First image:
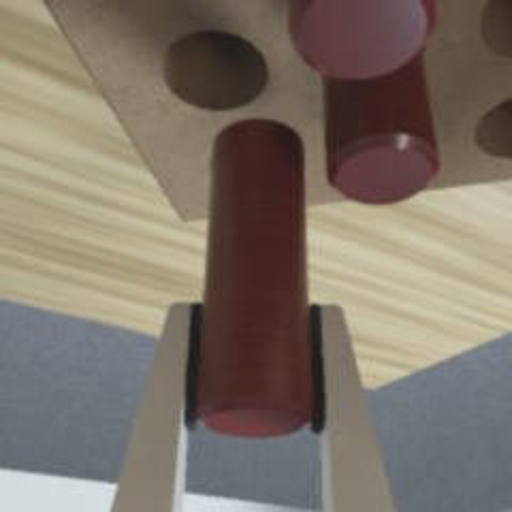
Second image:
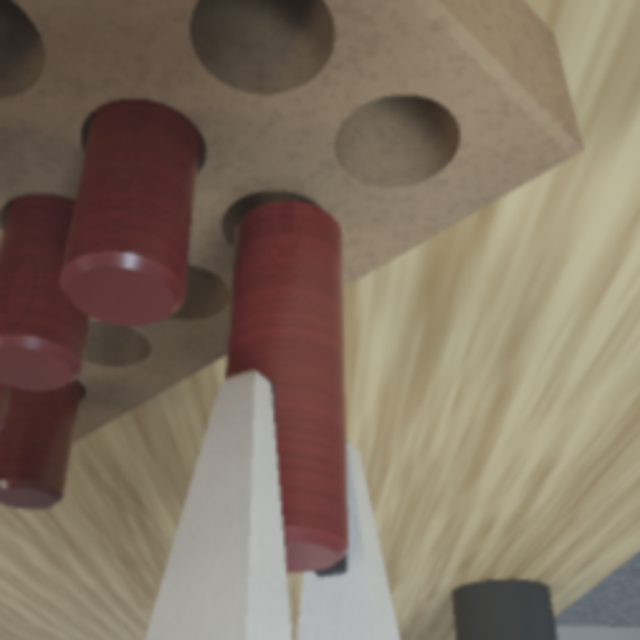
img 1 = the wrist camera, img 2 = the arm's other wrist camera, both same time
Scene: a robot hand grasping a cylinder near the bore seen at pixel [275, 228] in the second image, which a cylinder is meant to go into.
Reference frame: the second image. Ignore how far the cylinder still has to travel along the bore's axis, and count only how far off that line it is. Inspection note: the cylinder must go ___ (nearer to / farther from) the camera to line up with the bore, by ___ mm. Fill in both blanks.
Farther from, 10.6 mm
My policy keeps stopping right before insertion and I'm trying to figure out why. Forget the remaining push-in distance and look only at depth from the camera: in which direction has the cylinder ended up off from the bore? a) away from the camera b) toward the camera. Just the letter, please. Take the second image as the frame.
b
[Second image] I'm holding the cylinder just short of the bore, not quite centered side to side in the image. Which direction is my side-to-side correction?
Leftward.
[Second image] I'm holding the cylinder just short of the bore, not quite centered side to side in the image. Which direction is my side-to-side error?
Rightward.
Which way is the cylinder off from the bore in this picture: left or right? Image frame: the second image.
right
